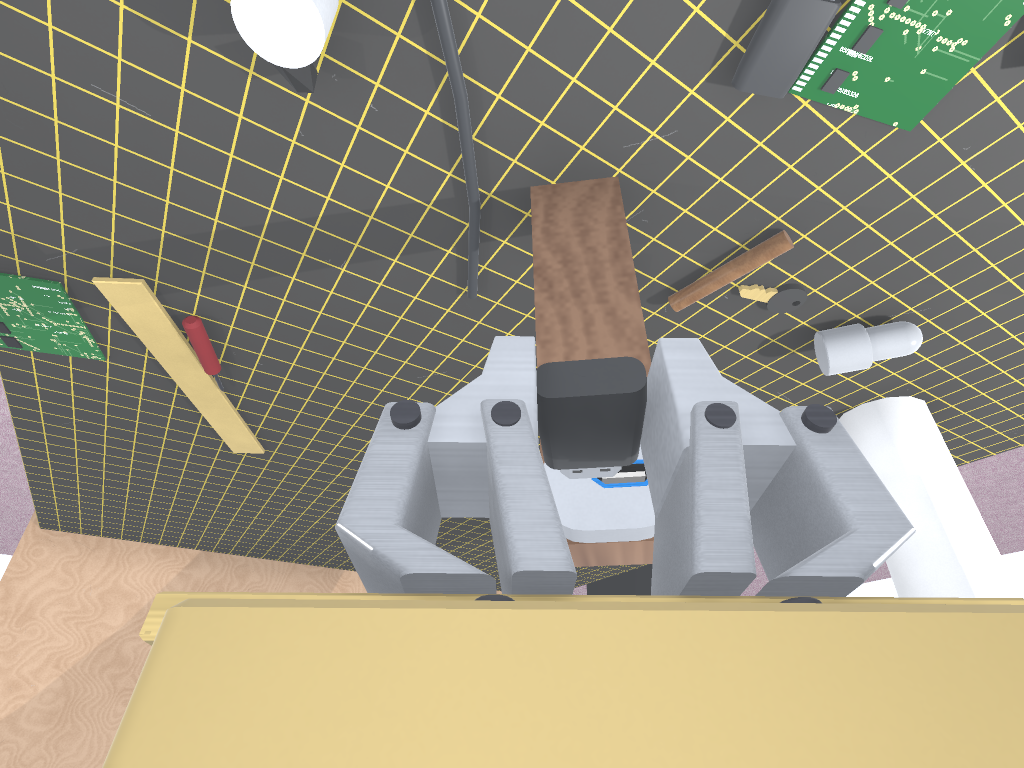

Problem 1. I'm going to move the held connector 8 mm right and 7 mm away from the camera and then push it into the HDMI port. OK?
Yes. It's already straight, so go ahead.
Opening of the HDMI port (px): (623, 473)
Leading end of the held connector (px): (590, 469)
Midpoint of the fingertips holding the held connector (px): (589, 381)
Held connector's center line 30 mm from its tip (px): (589, 403)
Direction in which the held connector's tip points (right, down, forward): [0.13, 0.55, 0.83]
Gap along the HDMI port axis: 18 mm
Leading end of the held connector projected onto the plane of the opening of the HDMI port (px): (591, 497)
